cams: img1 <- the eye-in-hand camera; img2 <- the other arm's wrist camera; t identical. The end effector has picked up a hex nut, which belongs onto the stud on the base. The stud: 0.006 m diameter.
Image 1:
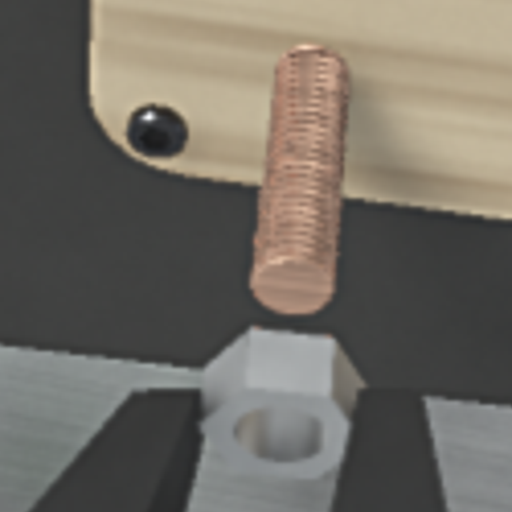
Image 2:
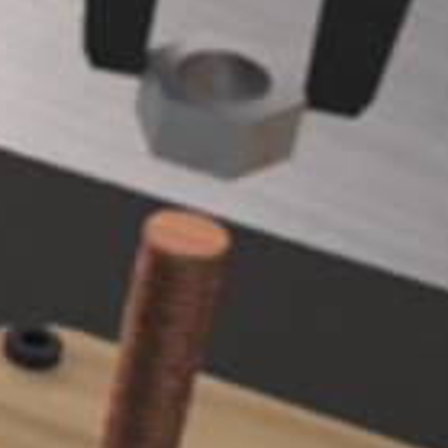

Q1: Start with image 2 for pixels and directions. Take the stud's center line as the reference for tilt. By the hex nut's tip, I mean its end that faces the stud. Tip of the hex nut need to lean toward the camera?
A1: Yes
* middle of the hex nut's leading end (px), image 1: (286, 374)
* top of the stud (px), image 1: (292, 287)
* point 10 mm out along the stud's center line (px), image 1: (282, 395)
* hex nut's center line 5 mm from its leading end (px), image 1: (281, 433)
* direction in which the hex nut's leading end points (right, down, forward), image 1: [-0.01, -0.82, 0.58]
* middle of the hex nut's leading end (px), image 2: (210, 136)
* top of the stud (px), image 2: (187, 232)
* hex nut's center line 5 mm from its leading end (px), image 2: (224, 76)
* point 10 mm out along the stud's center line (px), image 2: (214, 113)
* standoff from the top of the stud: 8 mm
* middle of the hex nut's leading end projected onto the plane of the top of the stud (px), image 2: (188, 232)
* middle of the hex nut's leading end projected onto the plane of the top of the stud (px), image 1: (294, 287)
